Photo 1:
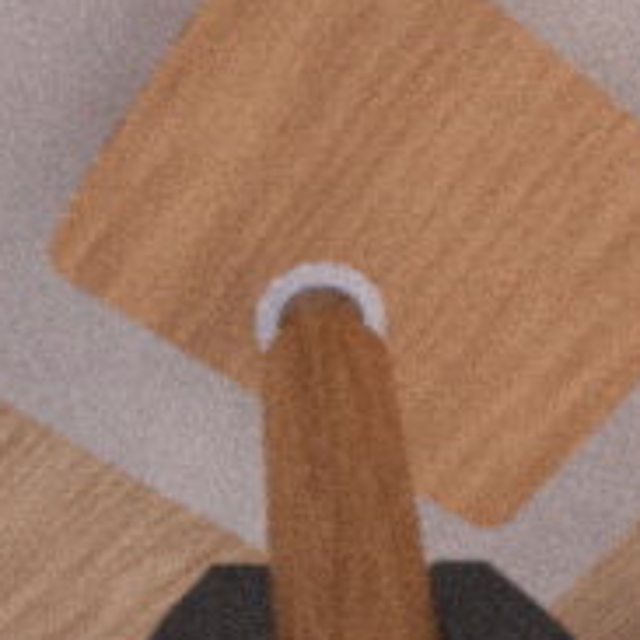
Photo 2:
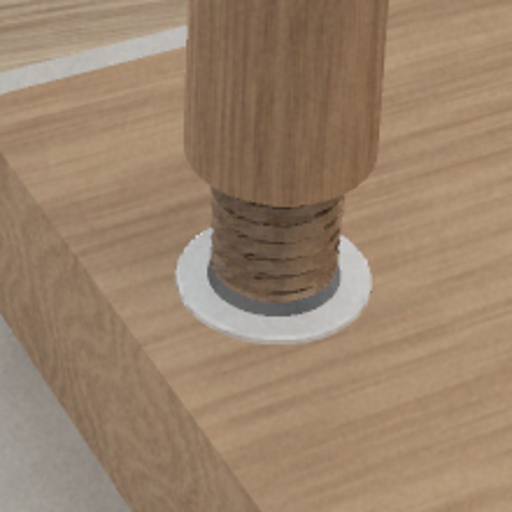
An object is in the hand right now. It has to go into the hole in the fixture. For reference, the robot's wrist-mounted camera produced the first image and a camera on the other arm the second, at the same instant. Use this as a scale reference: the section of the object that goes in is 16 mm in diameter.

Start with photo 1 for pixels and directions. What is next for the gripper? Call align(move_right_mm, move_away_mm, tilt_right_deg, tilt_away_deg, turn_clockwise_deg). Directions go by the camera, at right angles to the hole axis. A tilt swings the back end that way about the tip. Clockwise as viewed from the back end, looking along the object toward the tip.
align(0.0, 0.0, 0, 0, 0)
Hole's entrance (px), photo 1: [321, 324]
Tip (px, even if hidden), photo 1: [321, 328]
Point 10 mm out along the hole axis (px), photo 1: [323, 349]
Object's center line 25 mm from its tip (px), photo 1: [328, 395]
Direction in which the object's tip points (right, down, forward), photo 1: [0.00, -0.43, 0.90]
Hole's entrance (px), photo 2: [274, 272]
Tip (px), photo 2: [274, 263]
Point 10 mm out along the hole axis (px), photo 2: [277, 206]
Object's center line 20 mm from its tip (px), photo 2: [281, 125]
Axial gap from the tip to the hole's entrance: 0.1 cm
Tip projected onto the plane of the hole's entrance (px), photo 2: [273, 272]
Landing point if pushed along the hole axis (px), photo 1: [321, 324]

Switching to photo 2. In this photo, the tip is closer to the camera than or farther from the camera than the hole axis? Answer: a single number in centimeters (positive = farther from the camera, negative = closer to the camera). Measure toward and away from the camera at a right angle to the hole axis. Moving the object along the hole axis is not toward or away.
0.0
